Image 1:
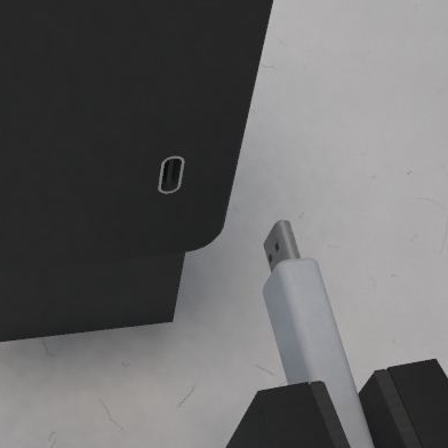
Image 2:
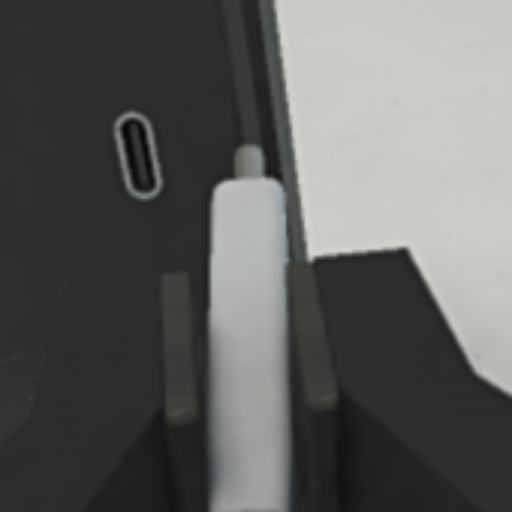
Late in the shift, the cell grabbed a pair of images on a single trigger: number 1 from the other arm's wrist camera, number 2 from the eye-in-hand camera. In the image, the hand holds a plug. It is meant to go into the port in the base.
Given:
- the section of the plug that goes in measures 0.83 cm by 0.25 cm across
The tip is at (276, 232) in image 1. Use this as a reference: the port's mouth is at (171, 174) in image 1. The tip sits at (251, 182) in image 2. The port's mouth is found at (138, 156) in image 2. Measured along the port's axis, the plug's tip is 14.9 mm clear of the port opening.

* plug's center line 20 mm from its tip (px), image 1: (312, 356)
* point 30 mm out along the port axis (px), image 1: (215, 337)
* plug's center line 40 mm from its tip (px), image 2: (253, 496)
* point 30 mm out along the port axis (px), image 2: (105, 305)
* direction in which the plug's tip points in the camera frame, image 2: [0.02, -0.70, 0.71]
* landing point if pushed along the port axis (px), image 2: (255, 117)
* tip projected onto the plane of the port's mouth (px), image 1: (250, 156)

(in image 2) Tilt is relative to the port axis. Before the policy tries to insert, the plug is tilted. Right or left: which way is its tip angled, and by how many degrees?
Left, 3 degrees

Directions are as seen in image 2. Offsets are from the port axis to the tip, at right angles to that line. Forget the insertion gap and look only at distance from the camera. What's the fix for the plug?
Move it away from the camera.

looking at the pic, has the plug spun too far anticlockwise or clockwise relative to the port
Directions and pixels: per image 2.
clockwise

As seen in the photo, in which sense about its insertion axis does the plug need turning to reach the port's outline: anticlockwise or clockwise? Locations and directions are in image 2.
anticlockwise

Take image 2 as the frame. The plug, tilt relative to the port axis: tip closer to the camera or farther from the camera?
closer

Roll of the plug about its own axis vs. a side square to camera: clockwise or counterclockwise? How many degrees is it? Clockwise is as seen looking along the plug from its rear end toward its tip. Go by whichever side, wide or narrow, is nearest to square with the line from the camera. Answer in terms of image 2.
counterclockwise, 4 degrees

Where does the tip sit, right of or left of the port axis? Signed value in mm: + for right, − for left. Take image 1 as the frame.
+13

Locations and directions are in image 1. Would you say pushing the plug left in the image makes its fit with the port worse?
No
